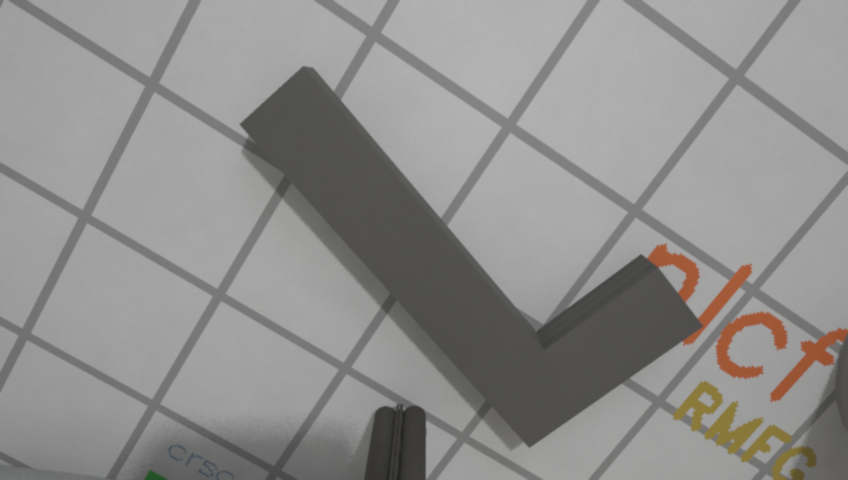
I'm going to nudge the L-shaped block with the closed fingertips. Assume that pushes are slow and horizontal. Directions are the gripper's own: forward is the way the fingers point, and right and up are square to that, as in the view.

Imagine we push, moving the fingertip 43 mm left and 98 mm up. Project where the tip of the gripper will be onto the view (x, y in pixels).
[190, 36]

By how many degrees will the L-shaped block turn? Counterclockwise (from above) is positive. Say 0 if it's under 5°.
0

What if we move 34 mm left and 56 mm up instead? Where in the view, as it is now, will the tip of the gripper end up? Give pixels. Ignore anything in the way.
[252, 216]
